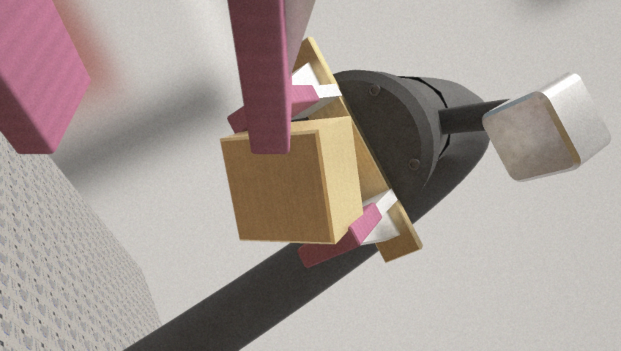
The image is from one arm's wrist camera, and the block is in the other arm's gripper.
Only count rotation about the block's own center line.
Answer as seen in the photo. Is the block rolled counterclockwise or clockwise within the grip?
Clockwise
